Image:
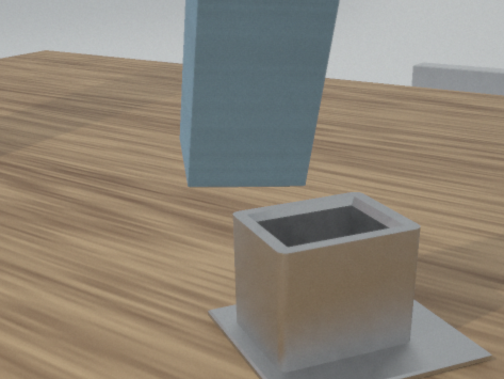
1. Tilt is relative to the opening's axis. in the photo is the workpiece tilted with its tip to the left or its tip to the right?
left
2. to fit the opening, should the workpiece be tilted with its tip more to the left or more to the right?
right
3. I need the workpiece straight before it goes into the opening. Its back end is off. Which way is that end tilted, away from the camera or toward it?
Toward the camera.
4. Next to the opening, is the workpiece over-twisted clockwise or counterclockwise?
clockwise
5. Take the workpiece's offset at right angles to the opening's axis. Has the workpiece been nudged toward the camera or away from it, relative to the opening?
Toward it
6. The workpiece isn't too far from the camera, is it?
No, it isn't.
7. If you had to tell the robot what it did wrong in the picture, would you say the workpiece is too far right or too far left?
I'd say it's too far left.
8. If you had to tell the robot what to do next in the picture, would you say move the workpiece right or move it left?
I'd say move it right.
